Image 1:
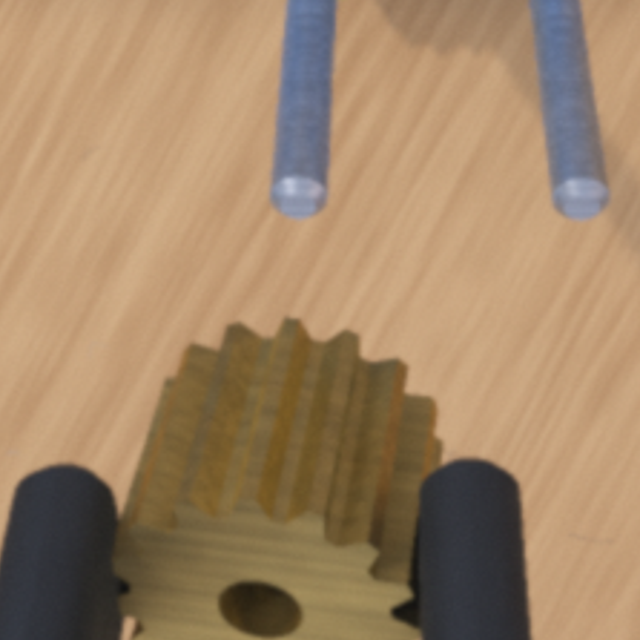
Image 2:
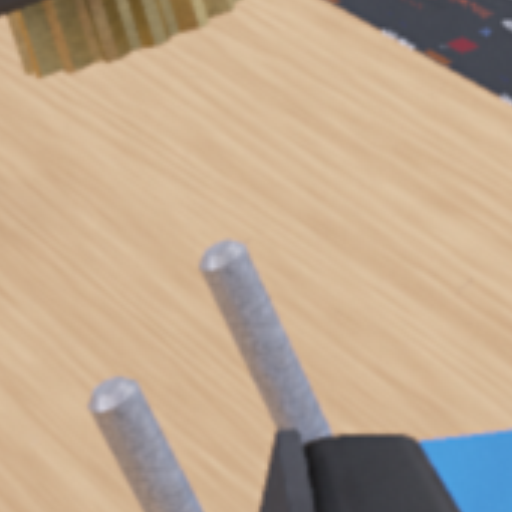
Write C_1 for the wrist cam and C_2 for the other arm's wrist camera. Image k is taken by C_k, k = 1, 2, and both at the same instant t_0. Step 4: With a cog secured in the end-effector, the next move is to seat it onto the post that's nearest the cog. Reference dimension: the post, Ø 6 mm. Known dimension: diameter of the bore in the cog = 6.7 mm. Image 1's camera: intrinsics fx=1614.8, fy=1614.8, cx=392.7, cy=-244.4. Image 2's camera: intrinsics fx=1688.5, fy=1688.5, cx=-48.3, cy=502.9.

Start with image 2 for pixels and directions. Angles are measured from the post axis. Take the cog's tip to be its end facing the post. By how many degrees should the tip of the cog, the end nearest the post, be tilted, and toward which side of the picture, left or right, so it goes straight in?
8° to the right
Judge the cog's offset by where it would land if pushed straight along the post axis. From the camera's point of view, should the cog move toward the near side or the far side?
Toward the far side.
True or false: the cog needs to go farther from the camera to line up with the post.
True
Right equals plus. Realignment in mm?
-1.5 mm
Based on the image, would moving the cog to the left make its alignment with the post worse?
No
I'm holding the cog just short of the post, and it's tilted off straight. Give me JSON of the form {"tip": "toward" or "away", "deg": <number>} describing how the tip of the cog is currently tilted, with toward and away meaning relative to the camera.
{"tip": "toward", "deg": 4}
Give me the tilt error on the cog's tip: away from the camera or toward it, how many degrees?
Toward the camera, 4°
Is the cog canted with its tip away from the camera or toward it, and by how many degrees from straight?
Tip toward the camera, 4°
